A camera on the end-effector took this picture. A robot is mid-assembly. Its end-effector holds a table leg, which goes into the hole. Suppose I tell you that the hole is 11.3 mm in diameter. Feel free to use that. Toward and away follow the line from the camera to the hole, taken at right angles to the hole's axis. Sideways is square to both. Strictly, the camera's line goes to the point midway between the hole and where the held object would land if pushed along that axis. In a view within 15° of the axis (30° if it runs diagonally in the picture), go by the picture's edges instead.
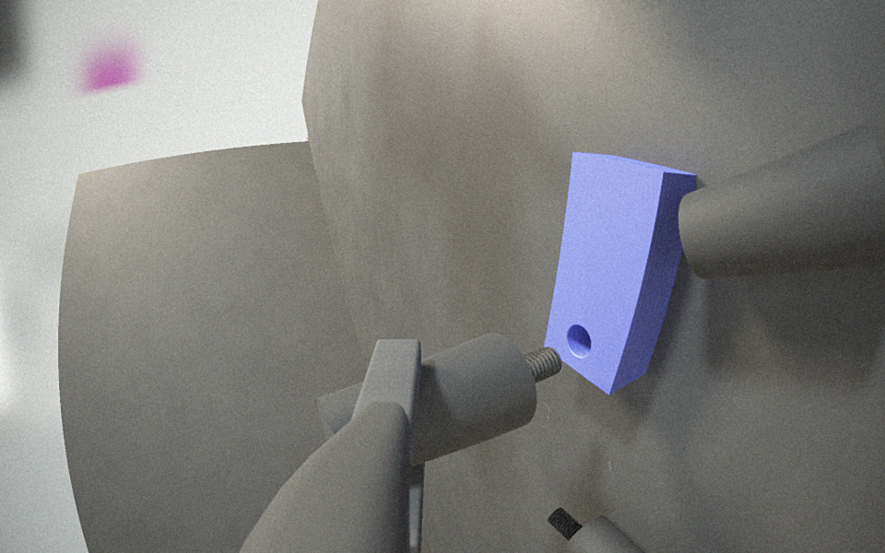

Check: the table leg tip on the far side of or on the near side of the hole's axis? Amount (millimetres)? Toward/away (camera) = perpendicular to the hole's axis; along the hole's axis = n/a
far side, 2.8 mm
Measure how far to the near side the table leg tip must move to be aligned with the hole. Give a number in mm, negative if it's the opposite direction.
2.8
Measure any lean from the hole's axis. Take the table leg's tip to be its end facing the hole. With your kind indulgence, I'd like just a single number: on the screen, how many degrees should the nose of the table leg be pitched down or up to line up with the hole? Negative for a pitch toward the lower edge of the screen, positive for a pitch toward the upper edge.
-2°
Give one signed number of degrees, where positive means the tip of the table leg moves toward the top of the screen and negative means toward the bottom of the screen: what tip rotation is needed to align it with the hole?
-2
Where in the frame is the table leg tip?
(551, 359)
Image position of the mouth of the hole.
(578, 341)
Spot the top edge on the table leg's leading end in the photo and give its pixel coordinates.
(546, 346)
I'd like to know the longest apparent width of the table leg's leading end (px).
29 px
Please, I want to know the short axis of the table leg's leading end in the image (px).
18 px
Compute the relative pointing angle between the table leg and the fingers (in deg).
60°
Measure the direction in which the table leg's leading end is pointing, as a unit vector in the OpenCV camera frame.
[0.87, -0.19, 0.46]
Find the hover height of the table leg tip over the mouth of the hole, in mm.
11.6 mm
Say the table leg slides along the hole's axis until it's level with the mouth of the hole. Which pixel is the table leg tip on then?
(575, 350)
